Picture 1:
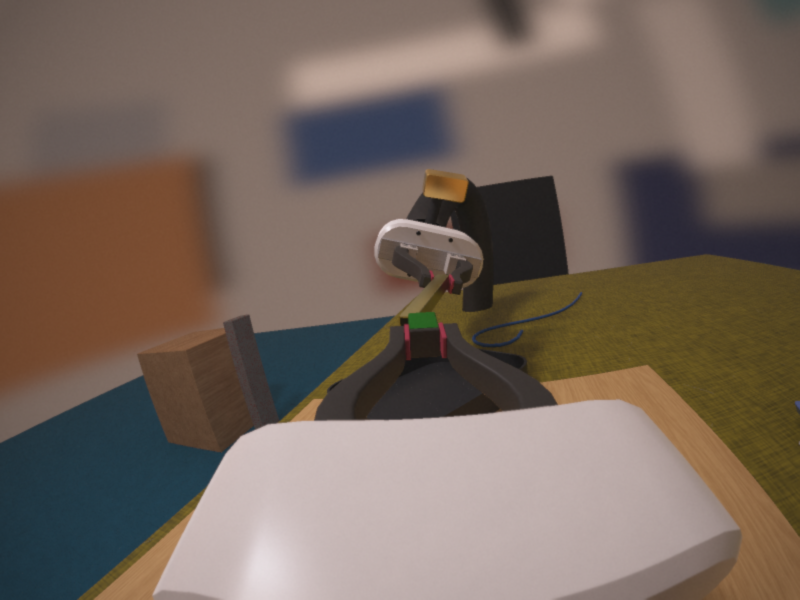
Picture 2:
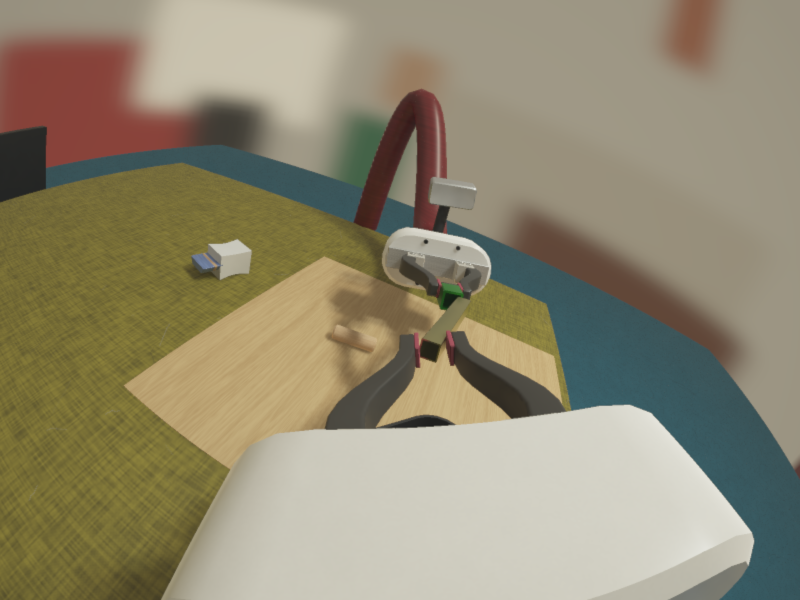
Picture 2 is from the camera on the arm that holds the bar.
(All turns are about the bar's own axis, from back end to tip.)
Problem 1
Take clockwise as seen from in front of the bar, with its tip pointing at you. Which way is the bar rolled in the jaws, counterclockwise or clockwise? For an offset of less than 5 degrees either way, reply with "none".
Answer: counterclockwise

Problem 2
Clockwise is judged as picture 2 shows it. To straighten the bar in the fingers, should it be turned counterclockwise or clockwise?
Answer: counterclockwise

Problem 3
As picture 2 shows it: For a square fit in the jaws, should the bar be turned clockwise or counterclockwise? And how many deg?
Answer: counterclockwise, 17 degrees

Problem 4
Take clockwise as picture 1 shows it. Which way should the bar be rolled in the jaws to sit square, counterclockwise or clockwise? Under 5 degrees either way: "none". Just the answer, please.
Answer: clockwise
